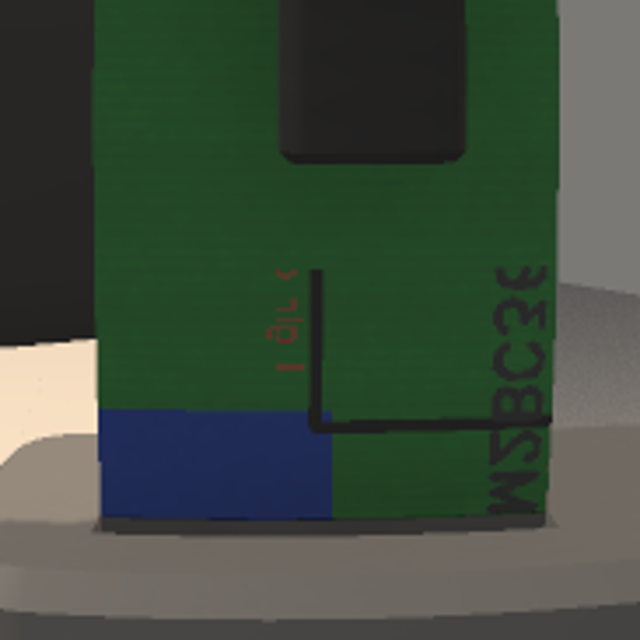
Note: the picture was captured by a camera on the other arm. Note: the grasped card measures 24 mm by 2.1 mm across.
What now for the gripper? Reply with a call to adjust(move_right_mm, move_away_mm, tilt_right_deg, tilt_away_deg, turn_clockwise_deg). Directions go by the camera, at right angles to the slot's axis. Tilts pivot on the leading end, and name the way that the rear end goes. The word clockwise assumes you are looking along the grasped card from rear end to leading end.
adjust(0.1, 0.2, 0, 0, 0)

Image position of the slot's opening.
(326, 525)

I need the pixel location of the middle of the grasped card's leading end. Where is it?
(324, 514)

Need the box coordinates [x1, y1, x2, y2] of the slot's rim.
[91, 507, 559, 533]

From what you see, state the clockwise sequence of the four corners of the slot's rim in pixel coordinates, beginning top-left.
(100, 512), (545, 507), (559, 527), (91, 533)

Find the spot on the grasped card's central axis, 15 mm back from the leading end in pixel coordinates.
(327, 242)

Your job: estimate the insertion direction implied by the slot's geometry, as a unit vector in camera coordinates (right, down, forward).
[0.00, 1.00, -0.01]

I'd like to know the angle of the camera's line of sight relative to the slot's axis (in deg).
68.9 deg

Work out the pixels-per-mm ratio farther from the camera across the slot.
6.5

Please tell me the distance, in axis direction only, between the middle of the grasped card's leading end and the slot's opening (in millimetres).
0.7 mm

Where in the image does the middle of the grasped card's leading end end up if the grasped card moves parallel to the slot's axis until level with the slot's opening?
(324, 527)

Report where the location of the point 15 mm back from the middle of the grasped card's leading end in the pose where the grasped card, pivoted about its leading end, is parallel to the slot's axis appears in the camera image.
(327, 242)
